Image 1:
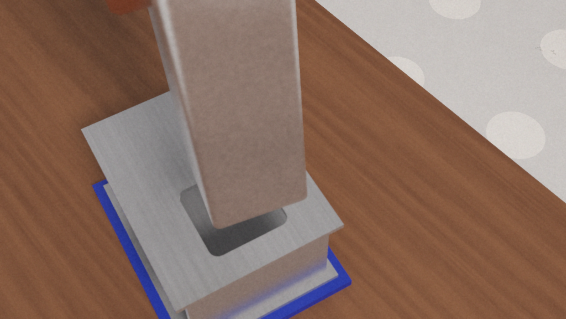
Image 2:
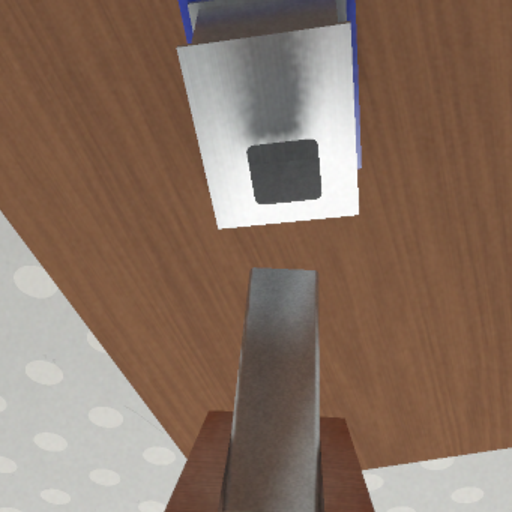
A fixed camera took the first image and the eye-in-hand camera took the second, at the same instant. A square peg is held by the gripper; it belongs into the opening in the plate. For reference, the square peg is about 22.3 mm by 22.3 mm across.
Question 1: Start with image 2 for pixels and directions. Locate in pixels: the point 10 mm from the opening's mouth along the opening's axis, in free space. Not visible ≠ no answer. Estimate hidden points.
(285, 189)
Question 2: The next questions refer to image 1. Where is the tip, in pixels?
(247, 179)
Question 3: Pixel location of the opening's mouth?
(232, 207)
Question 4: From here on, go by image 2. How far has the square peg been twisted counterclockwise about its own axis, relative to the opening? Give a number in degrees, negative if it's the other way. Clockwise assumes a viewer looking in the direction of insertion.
-9
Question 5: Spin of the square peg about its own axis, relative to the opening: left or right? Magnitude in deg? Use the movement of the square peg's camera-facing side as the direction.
9 degrees right
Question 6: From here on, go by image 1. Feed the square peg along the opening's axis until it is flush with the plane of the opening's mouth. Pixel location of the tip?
(254, 260)
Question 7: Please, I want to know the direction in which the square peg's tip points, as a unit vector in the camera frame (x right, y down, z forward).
[0.06, 0.60, 0.80]
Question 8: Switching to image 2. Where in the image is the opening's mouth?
(285, 173)
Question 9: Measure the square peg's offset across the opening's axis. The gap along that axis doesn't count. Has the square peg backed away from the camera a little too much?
Yes
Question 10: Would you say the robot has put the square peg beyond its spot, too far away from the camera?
Yes
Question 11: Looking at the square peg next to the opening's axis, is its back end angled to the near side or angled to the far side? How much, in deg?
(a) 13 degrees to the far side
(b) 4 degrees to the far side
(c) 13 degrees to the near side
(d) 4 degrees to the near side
d
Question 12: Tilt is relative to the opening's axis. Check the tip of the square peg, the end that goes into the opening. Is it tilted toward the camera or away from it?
Away from it
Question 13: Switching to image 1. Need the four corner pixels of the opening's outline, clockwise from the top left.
(175, 193), (250, 158), (290, 220), (213, 259)
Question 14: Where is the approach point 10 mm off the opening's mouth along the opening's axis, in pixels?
(230, 189)
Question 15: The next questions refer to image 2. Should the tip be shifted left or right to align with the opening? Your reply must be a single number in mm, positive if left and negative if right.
-0.3
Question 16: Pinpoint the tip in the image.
(283, 293)
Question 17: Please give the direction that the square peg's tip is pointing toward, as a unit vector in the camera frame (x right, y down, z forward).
[0.07, -0.70, 0.71]
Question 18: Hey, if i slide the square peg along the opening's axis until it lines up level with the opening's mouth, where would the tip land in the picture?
(284, 216)
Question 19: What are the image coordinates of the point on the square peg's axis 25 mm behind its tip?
(280, 345)
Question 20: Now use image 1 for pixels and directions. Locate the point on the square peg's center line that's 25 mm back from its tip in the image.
(235, 108)
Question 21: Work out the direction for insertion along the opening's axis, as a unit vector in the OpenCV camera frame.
[0.01, 0.56, 0.83]
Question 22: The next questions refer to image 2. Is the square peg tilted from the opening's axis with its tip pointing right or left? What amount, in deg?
1 degree right
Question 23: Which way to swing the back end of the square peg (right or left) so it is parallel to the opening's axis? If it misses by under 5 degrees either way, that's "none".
none
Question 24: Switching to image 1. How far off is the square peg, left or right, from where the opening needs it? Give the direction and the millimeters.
4.5 mm right
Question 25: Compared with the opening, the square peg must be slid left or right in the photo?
Left
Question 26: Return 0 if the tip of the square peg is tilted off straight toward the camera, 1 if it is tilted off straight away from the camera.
0
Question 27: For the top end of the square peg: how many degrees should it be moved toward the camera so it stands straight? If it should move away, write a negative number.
+3°
